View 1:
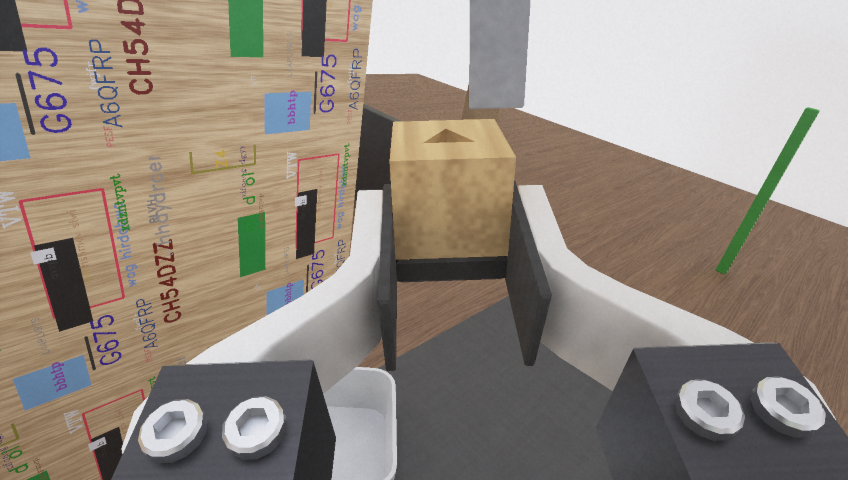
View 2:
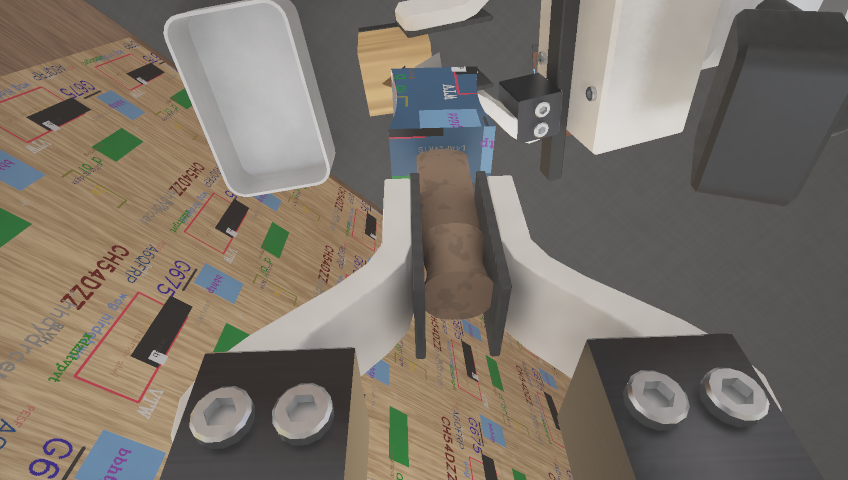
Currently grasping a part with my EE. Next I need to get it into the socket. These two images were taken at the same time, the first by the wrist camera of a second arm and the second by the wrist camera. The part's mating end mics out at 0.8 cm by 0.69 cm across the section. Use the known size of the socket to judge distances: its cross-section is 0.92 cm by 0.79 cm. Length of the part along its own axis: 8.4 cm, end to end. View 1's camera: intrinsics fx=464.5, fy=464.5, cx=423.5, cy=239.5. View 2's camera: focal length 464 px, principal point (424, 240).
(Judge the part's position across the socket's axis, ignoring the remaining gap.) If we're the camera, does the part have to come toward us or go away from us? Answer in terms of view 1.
away from us

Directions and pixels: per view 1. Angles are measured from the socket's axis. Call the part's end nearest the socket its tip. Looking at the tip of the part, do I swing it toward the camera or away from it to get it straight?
Away

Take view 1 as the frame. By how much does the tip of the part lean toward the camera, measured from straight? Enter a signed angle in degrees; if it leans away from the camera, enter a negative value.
3.1°

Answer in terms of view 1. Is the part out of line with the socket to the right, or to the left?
right

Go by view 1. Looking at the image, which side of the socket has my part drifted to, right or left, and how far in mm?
Right, 7.5 mm
